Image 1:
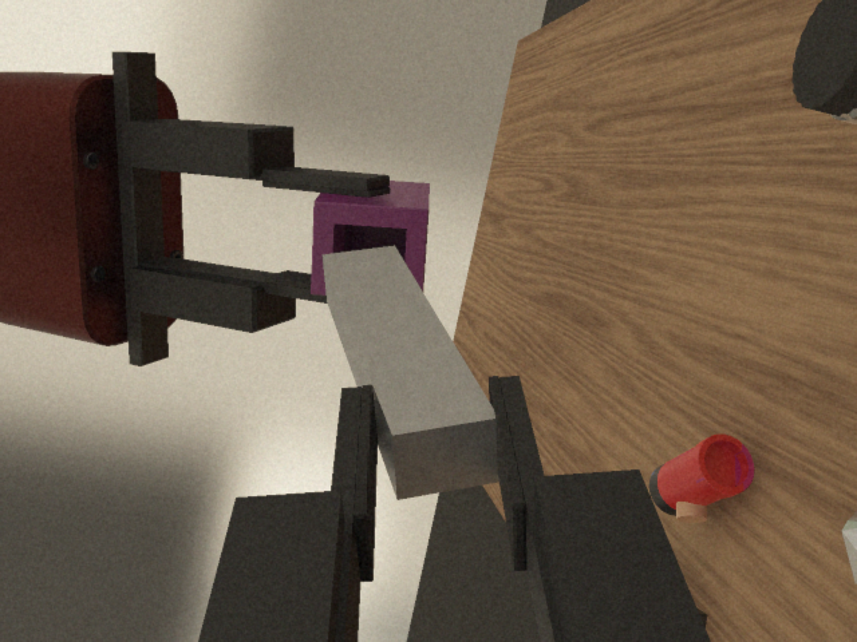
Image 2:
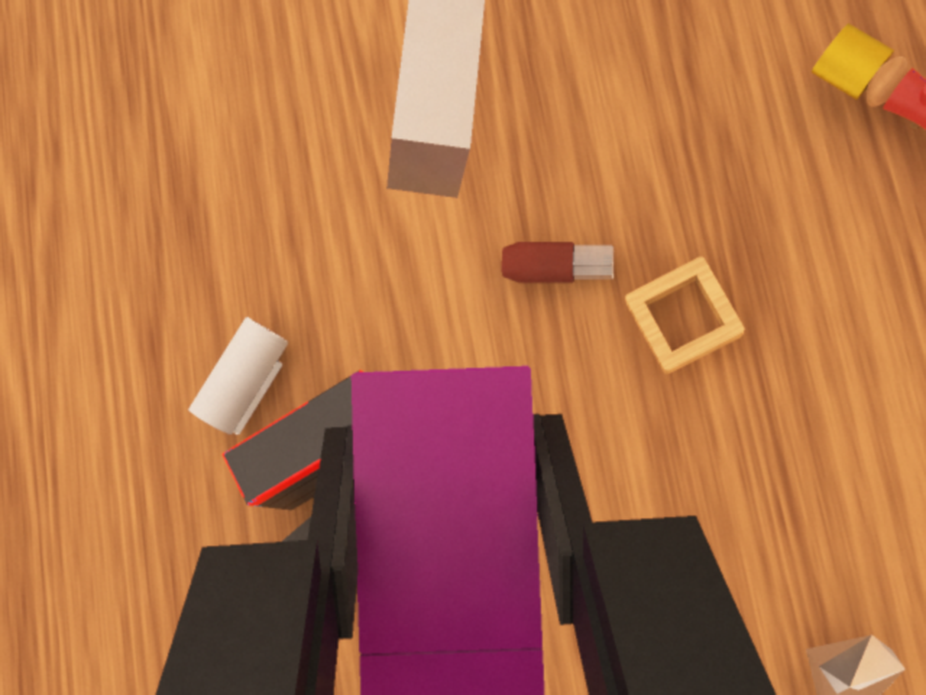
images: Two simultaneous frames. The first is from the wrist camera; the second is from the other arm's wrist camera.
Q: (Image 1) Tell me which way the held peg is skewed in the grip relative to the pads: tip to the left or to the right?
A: Left
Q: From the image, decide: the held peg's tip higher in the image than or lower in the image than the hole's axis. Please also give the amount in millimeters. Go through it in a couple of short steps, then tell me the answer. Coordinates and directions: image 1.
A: Tip at (360, 274), hole at (369, 252)
Gap along the axis ≈ 31.5 mm
Pushed straight in, it lands at (369, 246)
Its miss has a component of 6.5 px toward the top of the picture
Scale that way ≈ 3.8 px/mm
Offset = 6.5 / 3.8 = 1.7 mm
=> 1.7 mm higher
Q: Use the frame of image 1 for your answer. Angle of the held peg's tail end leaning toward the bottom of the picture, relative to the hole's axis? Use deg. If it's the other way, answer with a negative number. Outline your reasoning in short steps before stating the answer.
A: Tip at (360, 274)
50 mm back along its center line: (407, 372)
If it were straight, that would be at (340, 339)
The difference has a component of 36.5 px toward the bottom of the picture
At about 5.36 px/mm, that's 36.5 / 5.36 = 6.8 mm
Its tail end leans asin(6.8 / 50) = 8° that way, so its tip points toward the top of the picture
=> 8
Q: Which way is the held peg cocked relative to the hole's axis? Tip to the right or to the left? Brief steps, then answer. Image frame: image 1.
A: Tip at (360, 274)
50 mm back along its center line: (407, 372)
If it were straight, that would be at (340, 339)
The difference has a component of 65.7 px to the right
At about 5.64 px/mm, that's 65.7 / 5.64 = 11.6 mm
Its tail end leans asin(11.6 / 50) = 13° that way, so its tip points to the left
=> Left
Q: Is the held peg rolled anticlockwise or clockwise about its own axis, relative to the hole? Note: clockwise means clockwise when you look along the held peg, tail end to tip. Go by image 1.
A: Anticlockwise
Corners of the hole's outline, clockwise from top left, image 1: (333, 223), (406, 228), (403, 281), (331, 276)
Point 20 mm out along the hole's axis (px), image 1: (363, 270)
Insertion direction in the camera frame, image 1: [0.00, -0.28, 0.96]
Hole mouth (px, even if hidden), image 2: (445, 374)
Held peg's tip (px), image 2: (426, 169)
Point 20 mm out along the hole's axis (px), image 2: (440, 243)
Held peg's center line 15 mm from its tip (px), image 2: (435, 84)
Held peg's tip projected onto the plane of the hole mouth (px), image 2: (433, 375)
